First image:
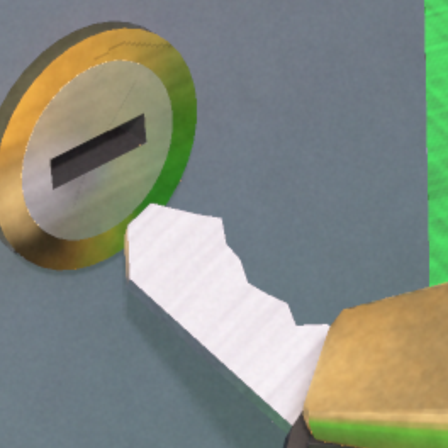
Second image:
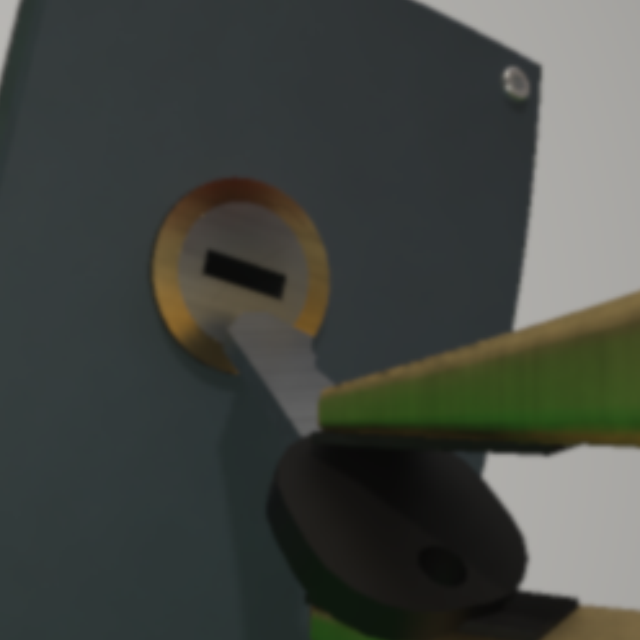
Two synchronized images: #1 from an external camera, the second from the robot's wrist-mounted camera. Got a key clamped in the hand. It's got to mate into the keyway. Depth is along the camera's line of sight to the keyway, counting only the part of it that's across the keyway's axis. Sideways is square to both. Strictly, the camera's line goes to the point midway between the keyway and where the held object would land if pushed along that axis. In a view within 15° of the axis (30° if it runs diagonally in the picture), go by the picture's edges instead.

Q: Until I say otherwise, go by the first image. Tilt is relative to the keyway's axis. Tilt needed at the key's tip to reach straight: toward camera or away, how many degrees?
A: Away, 32.1°

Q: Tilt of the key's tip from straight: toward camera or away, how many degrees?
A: Toward, 32.1°

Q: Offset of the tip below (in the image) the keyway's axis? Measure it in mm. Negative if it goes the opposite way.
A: 3.0

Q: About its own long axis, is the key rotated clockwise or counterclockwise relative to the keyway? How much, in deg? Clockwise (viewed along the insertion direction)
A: Counterclockwise, 16.6°

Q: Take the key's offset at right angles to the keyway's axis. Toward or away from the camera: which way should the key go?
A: Toward the camera

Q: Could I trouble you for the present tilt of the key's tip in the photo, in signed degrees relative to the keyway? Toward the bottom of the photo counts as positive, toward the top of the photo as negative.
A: -11.4°
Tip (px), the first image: [137, 219]
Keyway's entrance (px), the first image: [98, 150]
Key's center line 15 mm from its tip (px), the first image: [283, 351]
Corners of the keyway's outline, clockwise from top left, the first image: [49, 159], [143, 112], [146, 142], [52, 189]
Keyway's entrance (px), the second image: [245, 274]
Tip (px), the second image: [252, 321]
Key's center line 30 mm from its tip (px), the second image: [406, 538]
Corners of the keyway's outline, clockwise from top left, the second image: [207, 248], [287, 275], [281, 301], [201, 274]
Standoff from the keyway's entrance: 3.5 mm
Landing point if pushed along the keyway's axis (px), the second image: [238, 323]
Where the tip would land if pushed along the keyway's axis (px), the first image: [108, 202]
